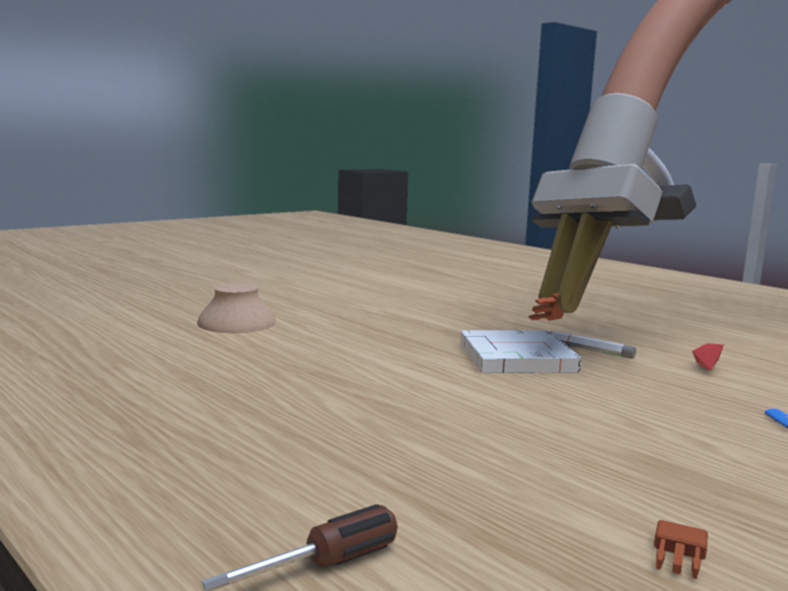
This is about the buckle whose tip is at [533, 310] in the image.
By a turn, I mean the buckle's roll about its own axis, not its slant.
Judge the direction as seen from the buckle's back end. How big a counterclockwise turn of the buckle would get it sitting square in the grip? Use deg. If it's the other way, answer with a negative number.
-30
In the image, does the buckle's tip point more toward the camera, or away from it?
Toward
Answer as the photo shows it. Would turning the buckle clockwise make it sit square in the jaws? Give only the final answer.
No
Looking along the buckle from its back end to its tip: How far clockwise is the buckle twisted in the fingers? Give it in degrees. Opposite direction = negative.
-30
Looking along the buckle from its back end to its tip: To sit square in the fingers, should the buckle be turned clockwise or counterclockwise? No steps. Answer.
Clockwise
